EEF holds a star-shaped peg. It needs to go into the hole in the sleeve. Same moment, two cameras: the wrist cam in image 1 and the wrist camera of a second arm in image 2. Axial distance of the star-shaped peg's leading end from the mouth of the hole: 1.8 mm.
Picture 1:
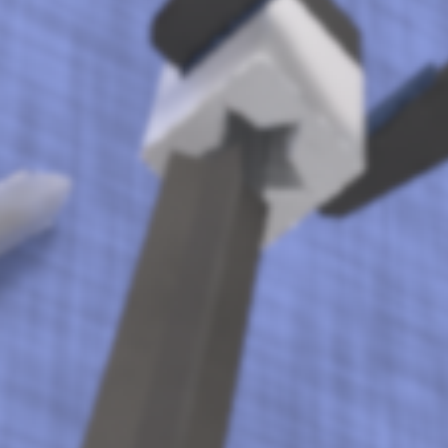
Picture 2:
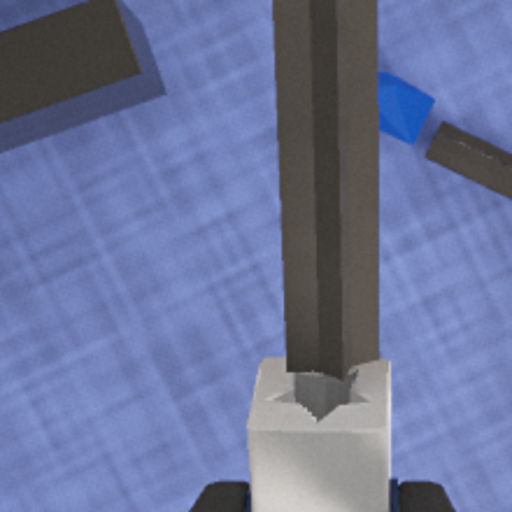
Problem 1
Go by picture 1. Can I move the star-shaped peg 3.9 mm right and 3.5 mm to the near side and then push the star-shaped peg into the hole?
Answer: No. Swing the star-shaped peg's rear end 3 degrees to the near side, pivoting on its tip. Turn it 19 degrees clockwise, as seen from its rear end. Then make that move, and slide it straight in.
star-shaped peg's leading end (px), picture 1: (212, 191)
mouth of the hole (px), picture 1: (251, 161)
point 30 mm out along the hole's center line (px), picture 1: (238, 262)
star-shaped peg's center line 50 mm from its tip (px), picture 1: (159, 402)
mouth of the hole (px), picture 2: (321, 390)
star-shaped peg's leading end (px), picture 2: (329, 359)
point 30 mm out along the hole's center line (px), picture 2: (317, 178)
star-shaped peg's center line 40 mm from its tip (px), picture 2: (322, 66)
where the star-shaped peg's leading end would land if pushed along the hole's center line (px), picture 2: (329, 371)
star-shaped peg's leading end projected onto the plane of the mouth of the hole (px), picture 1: (213, 185)

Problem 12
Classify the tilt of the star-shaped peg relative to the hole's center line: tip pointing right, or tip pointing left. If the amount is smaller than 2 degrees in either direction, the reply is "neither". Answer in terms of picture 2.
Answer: neither

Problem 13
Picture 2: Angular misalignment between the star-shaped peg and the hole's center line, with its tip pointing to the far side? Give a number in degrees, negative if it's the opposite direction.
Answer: -3
